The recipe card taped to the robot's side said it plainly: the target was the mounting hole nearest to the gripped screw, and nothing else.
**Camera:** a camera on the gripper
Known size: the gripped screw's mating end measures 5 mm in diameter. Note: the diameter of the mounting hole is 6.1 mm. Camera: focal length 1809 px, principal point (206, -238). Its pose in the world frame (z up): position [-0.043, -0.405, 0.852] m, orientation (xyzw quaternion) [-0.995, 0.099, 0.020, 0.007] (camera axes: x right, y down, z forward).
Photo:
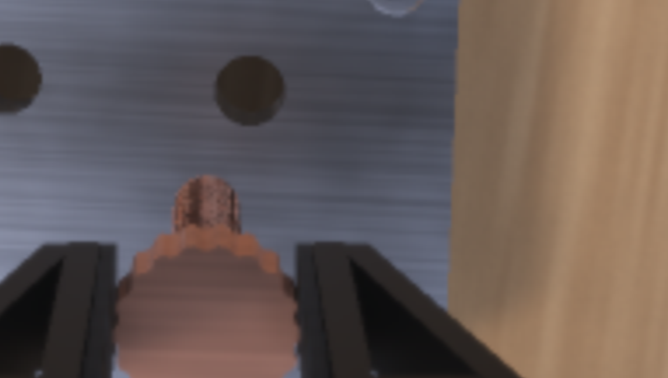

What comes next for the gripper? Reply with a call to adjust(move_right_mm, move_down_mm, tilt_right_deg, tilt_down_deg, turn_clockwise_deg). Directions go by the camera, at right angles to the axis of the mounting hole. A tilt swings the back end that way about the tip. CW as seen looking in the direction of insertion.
adjust(2.9, -5.1, -2, -9, 0)

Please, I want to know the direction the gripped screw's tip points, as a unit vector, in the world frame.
[-0.01, 0.17, -0.99]

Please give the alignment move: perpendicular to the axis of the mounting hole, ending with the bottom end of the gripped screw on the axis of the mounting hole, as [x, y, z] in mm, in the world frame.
[3.8, 4.4, 0.0]

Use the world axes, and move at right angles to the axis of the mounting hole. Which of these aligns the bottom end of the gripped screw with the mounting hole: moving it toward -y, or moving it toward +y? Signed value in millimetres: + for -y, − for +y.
-4

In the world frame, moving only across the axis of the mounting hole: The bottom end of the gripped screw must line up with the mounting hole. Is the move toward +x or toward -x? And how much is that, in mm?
+x, 4 mm

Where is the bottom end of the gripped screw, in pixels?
(206, 205)

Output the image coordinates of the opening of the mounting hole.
(249, 90)

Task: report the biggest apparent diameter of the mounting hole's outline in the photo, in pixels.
71 px

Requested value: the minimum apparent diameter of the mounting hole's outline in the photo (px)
70 px

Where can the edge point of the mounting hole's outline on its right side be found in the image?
(285, 91)

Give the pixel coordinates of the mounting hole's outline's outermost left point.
(214, 90)

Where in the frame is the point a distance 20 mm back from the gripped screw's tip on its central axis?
(206, 330)

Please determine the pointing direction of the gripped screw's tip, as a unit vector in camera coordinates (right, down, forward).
[0.00, -0.15, 0.99]

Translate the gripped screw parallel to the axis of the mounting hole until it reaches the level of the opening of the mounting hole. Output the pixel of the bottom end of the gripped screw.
(216, 149)
